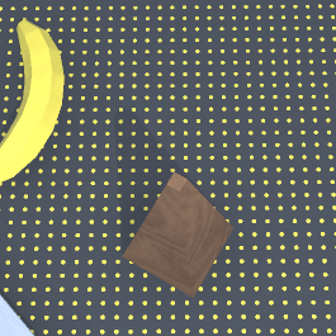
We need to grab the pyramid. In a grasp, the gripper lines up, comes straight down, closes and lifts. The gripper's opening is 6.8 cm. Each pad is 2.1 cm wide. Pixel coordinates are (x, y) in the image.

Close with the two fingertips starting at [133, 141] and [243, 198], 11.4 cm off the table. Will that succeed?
Yes.
